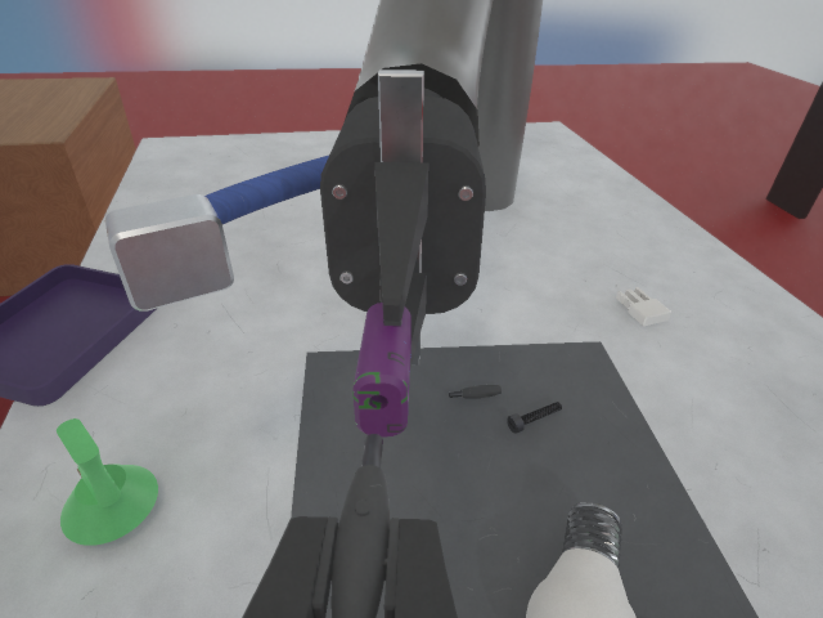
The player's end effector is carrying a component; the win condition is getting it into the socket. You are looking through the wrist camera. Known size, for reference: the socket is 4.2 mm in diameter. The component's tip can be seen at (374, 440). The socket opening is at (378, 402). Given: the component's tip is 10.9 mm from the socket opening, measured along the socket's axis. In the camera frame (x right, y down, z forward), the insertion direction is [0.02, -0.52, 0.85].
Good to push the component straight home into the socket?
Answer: Yes. It's lined up and straight, so push it straight in.
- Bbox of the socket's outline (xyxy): [369, 394, 387, 409]
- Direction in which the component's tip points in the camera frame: [0.02, -0.52, 0.85]
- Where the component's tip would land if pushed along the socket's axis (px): (378, 402)
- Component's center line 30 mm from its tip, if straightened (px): (356, 590)
